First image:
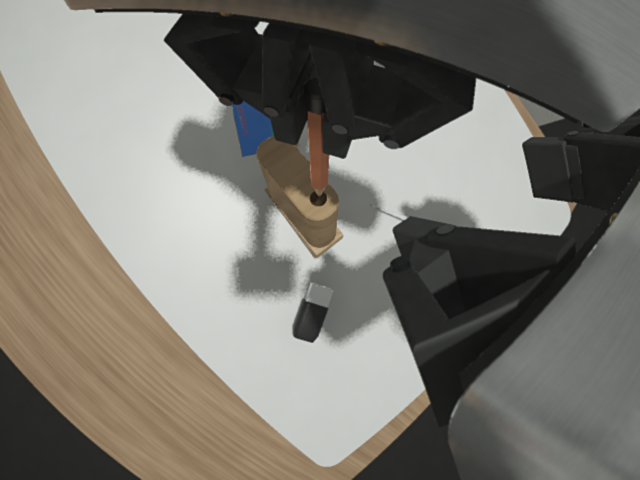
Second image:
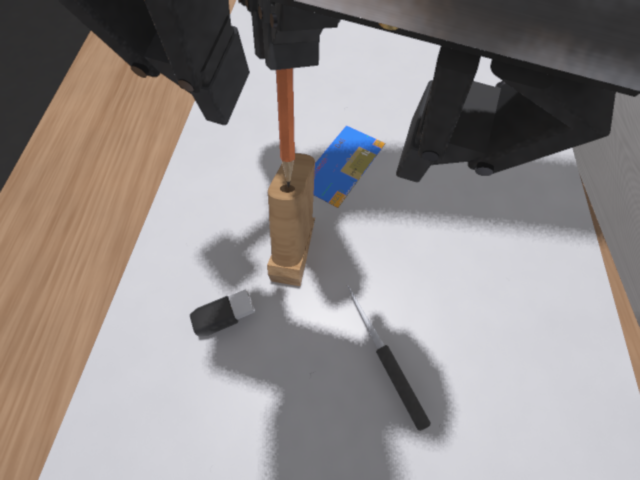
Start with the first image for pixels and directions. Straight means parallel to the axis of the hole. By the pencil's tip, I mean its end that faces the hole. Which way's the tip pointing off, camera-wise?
Away from the camera.
